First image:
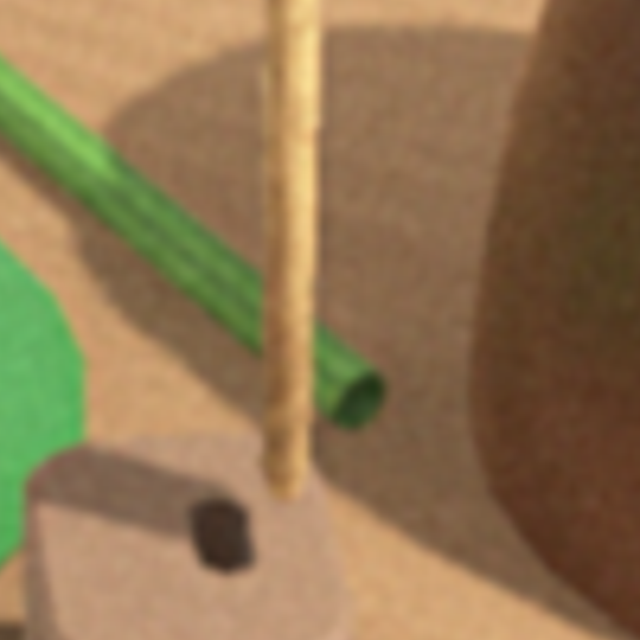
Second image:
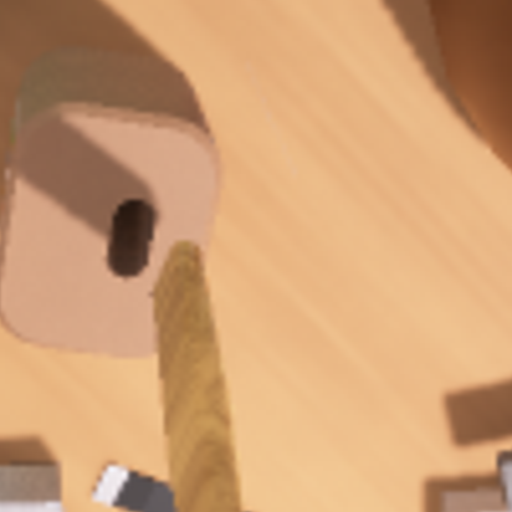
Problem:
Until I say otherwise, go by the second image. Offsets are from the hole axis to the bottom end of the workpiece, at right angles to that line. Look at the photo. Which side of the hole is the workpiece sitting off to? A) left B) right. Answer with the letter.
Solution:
B
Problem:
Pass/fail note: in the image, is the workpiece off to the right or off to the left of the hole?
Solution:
Off to the right
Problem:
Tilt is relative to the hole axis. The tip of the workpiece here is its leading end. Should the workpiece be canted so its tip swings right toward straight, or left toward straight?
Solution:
Left
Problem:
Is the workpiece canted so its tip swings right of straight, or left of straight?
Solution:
Right
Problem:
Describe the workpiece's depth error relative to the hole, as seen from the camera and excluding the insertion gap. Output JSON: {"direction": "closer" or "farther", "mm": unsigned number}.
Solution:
{"direction": "farther", "mm": 2}
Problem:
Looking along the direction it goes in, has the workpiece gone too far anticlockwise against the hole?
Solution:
No
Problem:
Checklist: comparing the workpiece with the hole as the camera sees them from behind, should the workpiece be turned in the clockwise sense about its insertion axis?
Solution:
No
